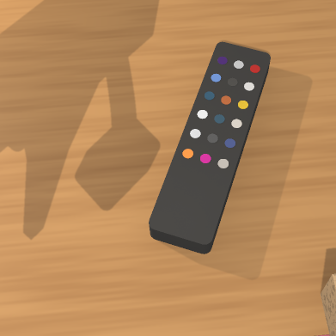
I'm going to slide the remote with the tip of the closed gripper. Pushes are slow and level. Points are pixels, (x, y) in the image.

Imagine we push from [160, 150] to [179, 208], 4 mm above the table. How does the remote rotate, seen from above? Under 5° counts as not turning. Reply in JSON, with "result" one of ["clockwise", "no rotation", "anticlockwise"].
{"result": "anticlockwise"}
